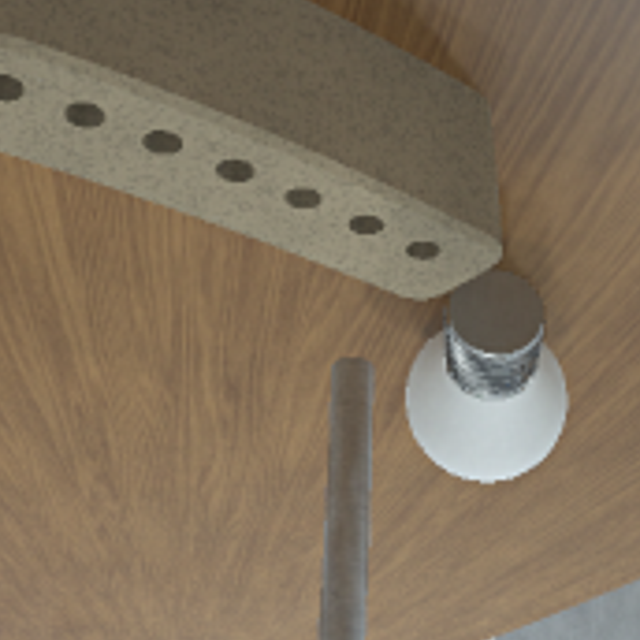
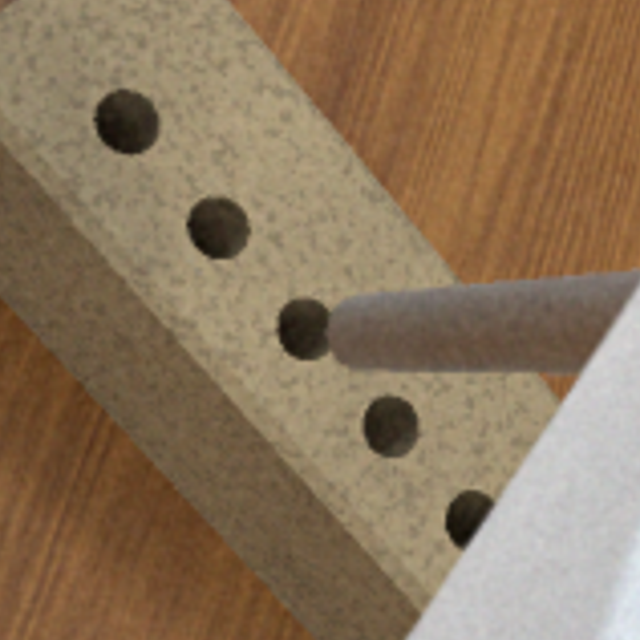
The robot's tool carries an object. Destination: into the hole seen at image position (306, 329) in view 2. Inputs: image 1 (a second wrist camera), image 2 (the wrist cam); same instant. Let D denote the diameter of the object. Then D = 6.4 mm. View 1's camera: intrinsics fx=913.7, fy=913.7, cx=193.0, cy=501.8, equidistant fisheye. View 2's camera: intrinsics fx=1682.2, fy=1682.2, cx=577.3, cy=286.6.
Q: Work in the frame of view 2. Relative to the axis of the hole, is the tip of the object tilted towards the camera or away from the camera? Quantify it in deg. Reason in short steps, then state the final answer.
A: If it were straight, the object would be seen about 26° from end-on
It's seen about 23° from end-on
Its back end leans 26 - 23 = 3° towards the camera, so its tip points away from the camera
Final answer: 3° away

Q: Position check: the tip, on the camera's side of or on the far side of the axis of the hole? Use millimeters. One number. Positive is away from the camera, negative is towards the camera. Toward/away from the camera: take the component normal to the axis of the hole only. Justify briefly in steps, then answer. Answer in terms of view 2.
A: View 2: tip at (362, 332), hole at (306, 329)
View 1: tip at (352, 367), hole at (303, 198)
Let g be the gap along the axis, d the offset away from view 2's camera, and s the offset downward in view 2
s ≈ 2.0 mm
In view 2 it looks 4.2 mm out along the axis: 0.41 g + 0.91 d - 0.01 s = 4.2
In view 1 it looks 25.1 mm out along the axis: 0.82 g + 0.32 d - 0.47 s = 25.1
Solving: g = 36.3 mm, d = -11.7 mm
Final answer: -11.7

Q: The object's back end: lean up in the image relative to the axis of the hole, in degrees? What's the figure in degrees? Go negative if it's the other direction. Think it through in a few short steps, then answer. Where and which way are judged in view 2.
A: Tip at (362, 332)
30 mm back along its center line: (539, 326)
If it were straight, that would be at (548, 272)
The difference has a component of 47.8 px down in the image
At about 14.83 px/mm, that's 47.8 / 14.83 = 3.2 mm
Its back end leans asin(3.2 / 30) = 6° that way, so its tip points up in the image
Final answer: -6
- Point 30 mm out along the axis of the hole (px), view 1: (296, 350)
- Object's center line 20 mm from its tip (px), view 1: (348, 488)
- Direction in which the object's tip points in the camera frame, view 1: [0.10, -0.92, 0.38]
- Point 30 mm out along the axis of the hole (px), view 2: (438, 282)
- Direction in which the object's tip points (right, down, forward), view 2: [-0.51, 0.04, 0.86]
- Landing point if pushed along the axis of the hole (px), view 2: (211, 381)
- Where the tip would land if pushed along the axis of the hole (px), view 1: (355, 174)
